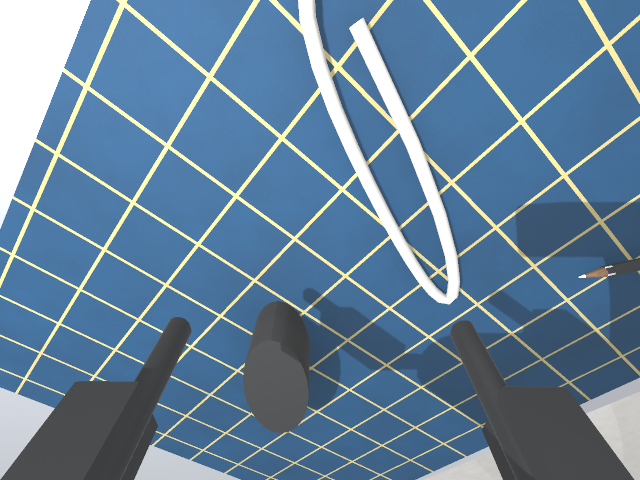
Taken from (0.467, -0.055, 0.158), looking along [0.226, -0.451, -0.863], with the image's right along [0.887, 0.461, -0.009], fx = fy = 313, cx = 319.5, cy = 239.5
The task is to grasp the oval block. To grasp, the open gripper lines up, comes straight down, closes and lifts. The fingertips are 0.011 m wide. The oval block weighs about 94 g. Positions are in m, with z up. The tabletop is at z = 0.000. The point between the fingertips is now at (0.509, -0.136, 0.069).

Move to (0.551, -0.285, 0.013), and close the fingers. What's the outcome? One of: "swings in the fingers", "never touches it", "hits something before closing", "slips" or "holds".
never touches it
